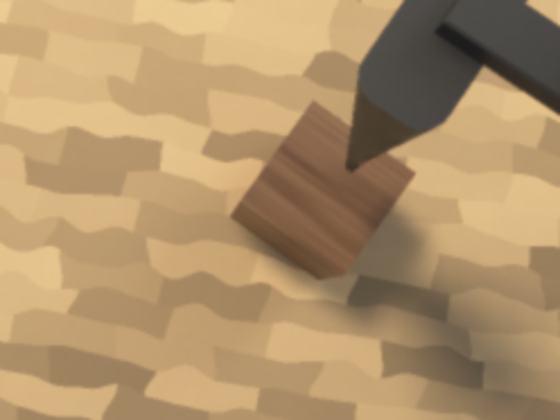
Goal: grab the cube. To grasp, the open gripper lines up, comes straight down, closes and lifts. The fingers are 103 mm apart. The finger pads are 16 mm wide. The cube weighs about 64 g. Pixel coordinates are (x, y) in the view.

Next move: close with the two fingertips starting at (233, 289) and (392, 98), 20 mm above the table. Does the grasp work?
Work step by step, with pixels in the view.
Way in: clear.
The fingers overlap it by 27 mm from their tips.
Width at the pads: 47 mm
Once gripped, the pads press on it head-on.
Weight: about 64 g
Center of mass: (315, 196), 1 mm horizontally from the middle of where it's gripped
The pads can hold that.
Answer: Yes.
